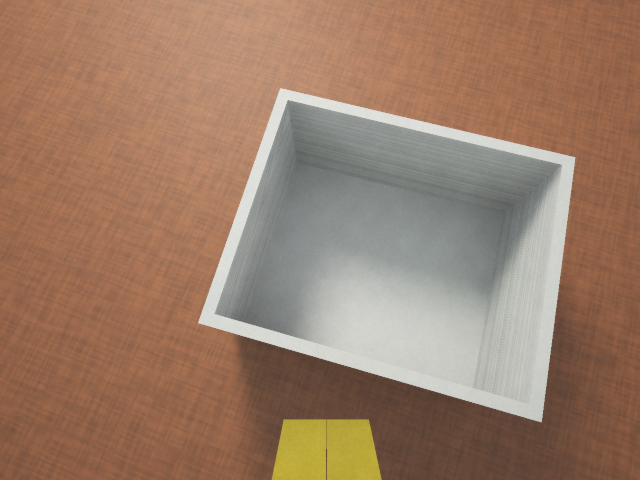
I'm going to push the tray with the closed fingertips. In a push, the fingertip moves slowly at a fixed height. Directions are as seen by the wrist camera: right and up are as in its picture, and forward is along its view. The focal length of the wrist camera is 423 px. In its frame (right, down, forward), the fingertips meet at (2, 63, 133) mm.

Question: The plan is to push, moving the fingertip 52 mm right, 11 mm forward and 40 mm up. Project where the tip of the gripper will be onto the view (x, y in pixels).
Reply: (478, 307)

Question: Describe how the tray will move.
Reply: It slides, and turns counterclockwise by about 30° (seen from above).

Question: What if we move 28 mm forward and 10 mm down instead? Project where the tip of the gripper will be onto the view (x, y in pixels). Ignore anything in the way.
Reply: (325, 431)

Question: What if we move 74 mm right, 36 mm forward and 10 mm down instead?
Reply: (511, 423)

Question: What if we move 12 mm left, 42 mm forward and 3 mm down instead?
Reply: (295, 400)
